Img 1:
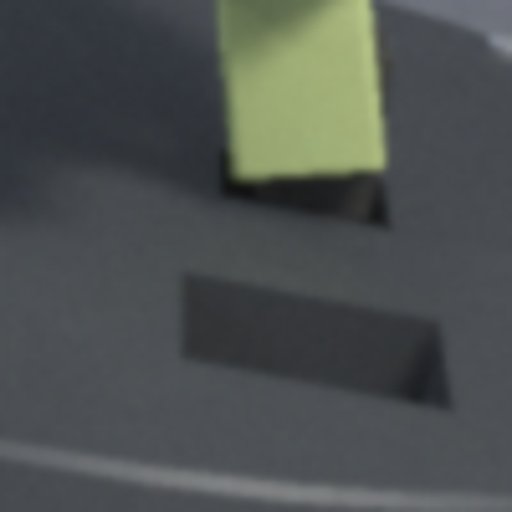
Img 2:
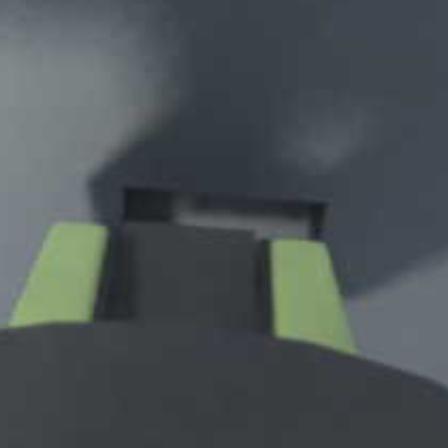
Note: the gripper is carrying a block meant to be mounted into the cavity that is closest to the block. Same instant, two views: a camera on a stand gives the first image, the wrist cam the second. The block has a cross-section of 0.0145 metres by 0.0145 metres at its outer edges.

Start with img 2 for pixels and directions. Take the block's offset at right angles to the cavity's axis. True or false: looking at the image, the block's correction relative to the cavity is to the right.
True
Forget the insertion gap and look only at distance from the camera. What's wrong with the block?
Too far from the camera.
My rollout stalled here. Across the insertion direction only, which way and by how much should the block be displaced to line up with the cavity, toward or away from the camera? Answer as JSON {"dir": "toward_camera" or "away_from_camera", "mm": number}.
{"dir": "toward_camera", "mm": 1}
